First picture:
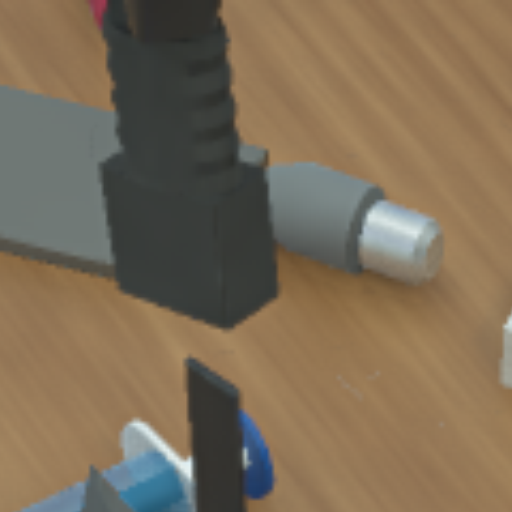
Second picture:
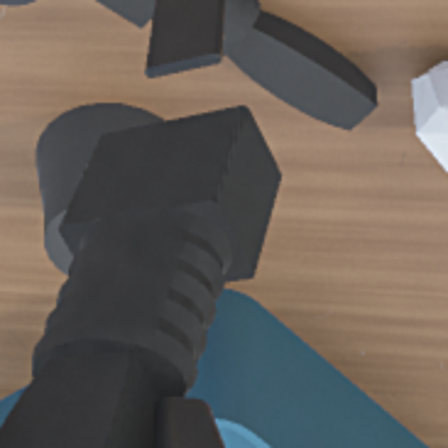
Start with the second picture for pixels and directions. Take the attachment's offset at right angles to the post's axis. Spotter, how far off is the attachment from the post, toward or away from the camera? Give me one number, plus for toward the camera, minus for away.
-1.7 mm
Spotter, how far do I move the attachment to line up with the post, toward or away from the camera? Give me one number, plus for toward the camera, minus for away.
+1.7 mm
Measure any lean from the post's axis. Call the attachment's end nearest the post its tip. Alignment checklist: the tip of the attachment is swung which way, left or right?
right
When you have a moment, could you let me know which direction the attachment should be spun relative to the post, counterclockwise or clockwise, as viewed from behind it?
Clockwise
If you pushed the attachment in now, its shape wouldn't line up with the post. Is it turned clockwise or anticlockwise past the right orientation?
It's turned anticlockwise past it.
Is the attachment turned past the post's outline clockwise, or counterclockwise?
counterclockwise
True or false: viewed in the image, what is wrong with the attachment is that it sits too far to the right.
True
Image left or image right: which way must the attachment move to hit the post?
Image left
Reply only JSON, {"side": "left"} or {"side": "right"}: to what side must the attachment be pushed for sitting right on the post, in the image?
{"side": "left"}
